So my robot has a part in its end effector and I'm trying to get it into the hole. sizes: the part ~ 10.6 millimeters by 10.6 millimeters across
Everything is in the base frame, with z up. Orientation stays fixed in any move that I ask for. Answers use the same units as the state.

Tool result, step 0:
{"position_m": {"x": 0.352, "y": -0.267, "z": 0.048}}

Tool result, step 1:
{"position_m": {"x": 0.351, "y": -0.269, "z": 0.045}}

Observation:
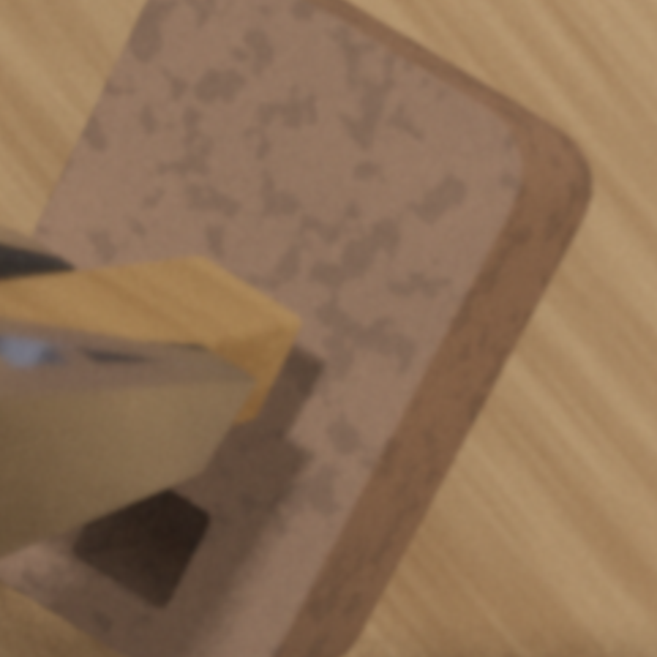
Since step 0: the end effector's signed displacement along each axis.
{"x": -0.001, "y": -0.002, "z": -0.003}
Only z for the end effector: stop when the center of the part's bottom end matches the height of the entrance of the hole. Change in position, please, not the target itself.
{"x": 0.000, "y": 0.000, "z": -0.014}
